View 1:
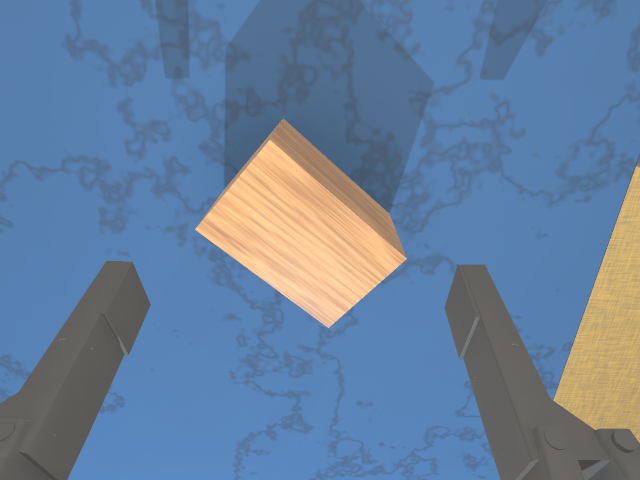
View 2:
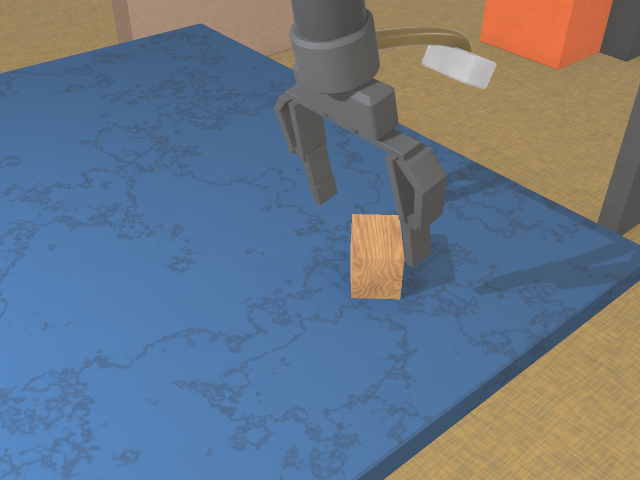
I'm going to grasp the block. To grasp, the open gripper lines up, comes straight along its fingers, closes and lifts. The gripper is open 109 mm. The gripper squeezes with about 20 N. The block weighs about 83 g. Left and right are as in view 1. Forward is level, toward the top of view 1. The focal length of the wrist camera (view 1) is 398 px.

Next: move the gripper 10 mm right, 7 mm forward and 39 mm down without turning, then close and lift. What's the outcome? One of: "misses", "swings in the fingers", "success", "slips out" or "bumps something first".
success
